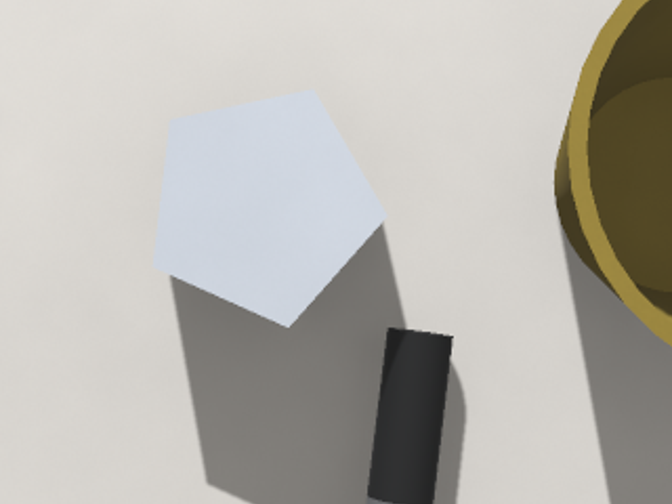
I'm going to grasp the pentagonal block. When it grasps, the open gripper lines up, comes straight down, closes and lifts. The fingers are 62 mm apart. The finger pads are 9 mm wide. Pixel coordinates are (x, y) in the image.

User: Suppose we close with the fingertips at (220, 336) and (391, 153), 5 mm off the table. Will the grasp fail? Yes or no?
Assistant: No
